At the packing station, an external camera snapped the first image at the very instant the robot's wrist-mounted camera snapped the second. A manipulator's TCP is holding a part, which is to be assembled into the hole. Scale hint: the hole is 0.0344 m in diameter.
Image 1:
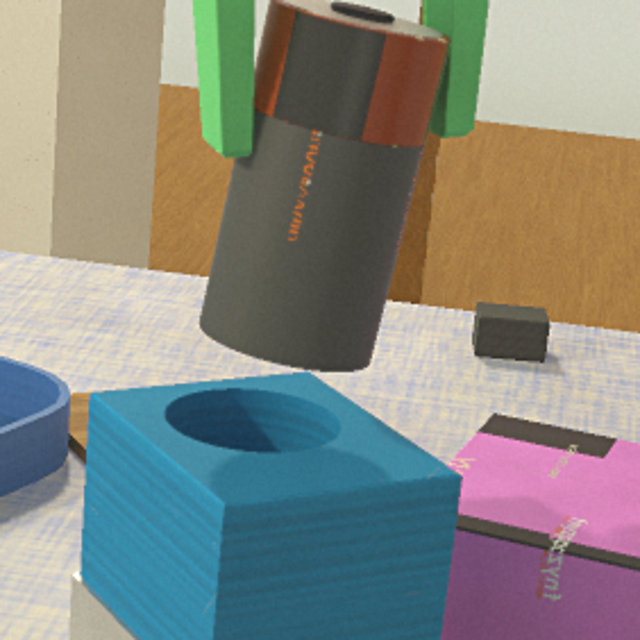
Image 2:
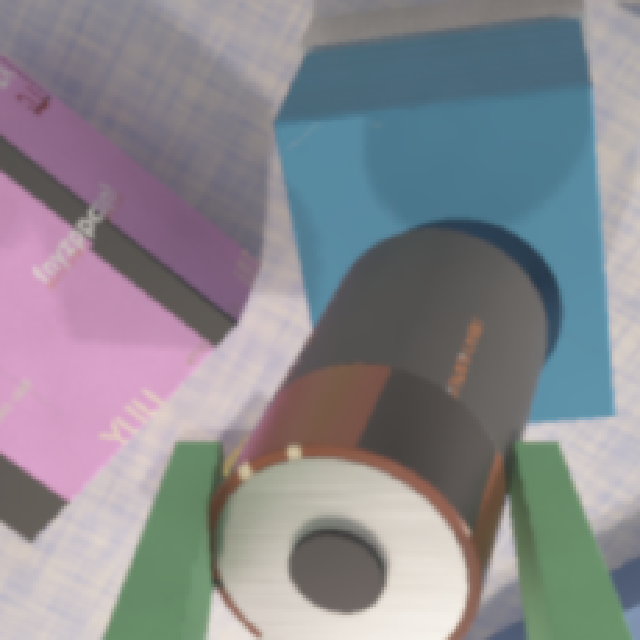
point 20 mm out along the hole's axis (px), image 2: (454, 372)
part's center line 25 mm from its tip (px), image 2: (405, 410)
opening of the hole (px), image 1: (253, 419)
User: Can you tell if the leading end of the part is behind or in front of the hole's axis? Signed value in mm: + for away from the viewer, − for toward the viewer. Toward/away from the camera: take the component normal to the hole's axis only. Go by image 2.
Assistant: -6.2
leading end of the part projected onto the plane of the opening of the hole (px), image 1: (276, 430)
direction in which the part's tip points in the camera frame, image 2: [0.23, -0.48, 0.85]
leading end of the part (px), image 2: (439, 327)
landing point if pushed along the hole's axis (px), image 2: (444, 279)
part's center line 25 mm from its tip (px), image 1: (315, 213)
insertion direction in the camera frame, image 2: [0.09, -0.48, 0.87]
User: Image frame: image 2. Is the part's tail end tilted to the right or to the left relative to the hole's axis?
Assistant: left
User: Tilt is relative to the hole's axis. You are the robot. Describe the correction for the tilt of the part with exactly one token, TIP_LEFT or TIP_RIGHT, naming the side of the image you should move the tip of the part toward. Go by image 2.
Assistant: TIP_LEFT
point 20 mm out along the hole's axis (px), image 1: (261, 320)
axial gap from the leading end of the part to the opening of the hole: 17.5 mm
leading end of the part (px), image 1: (284, 343)
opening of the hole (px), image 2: (458, 314)
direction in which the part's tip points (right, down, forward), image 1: [-0.21, 0.91, 0.35]
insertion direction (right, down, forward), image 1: [-0.08, 0.91, 0.41]
